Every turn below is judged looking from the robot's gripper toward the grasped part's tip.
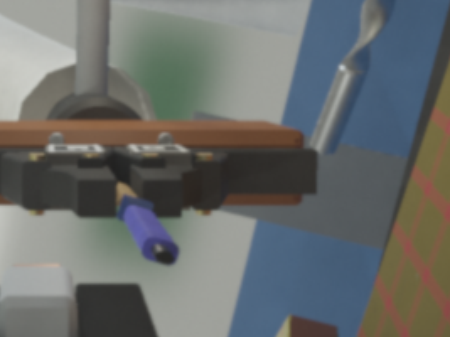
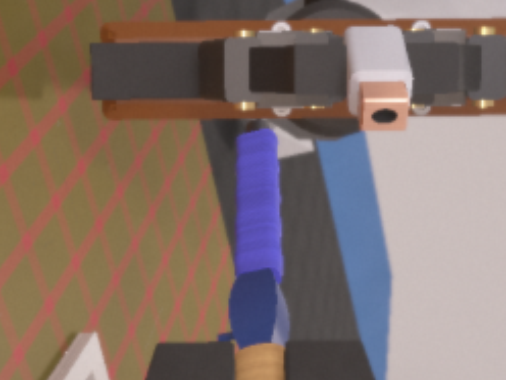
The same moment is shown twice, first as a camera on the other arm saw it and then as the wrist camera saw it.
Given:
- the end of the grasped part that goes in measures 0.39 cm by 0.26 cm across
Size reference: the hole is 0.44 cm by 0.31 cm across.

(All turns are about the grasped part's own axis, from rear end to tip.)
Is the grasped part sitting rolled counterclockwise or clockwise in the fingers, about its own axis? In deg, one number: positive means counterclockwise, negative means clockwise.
17.2
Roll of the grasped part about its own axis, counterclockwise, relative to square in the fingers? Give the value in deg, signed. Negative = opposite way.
17.2
